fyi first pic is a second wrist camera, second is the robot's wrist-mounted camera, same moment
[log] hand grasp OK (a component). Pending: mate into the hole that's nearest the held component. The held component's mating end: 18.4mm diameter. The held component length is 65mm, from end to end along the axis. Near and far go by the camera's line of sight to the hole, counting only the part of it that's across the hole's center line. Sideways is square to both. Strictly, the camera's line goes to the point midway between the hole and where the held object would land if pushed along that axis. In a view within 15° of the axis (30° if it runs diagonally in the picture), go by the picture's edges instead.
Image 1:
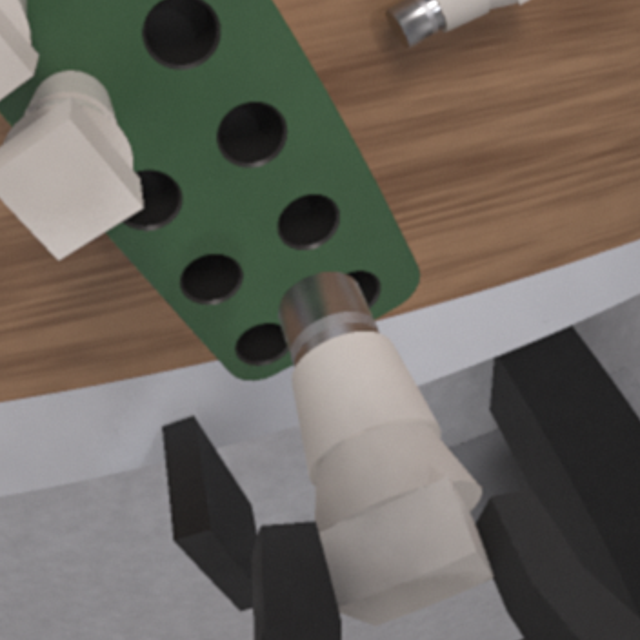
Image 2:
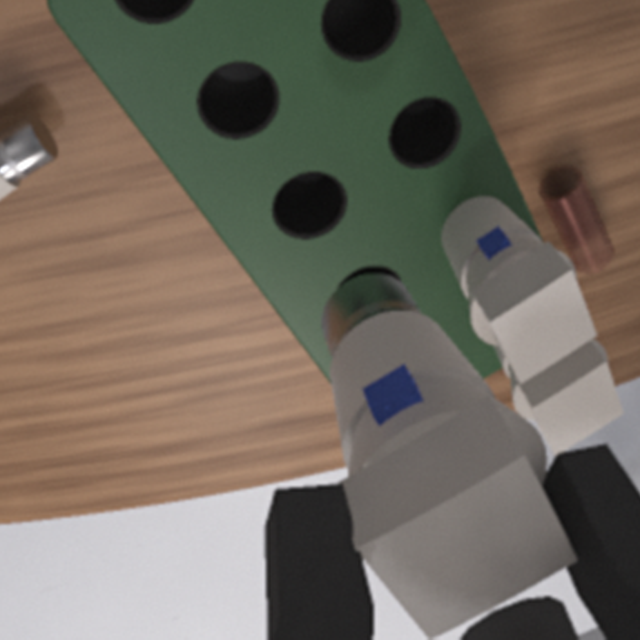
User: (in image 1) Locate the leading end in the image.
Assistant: [318, 301]
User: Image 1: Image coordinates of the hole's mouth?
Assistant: [252, 135]
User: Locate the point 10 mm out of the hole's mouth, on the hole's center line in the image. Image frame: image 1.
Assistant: [260, 150]
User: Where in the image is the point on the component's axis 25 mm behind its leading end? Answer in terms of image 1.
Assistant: [354, 396]
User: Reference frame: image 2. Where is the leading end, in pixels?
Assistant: [366, 314]
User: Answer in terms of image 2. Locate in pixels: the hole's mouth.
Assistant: [309, 206]
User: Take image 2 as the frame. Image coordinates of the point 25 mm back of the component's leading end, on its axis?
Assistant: [400, 386]
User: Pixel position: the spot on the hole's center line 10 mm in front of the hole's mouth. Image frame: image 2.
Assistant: [317, 225]
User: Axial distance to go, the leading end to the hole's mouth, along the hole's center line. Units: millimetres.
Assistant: 61.8 mm
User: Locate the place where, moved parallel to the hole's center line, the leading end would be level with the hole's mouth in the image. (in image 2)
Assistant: [304, 171]
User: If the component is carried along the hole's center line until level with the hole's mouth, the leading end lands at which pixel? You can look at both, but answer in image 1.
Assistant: [258, 167]
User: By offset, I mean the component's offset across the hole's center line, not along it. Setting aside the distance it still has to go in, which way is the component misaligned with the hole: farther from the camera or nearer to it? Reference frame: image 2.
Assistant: Nearer
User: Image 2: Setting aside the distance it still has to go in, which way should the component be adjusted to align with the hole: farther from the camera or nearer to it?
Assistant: Farther
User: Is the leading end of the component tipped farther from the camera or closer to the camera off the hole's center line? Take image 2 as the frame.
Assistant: Farther
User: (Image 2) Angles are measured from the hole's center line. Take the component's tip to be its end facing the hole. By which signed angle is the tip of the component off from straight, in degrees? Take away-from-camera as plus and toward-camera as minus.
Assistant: +8°
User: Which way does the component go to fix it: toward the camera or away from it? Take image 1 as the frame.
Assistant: Toward the camera, 10.2 mm.
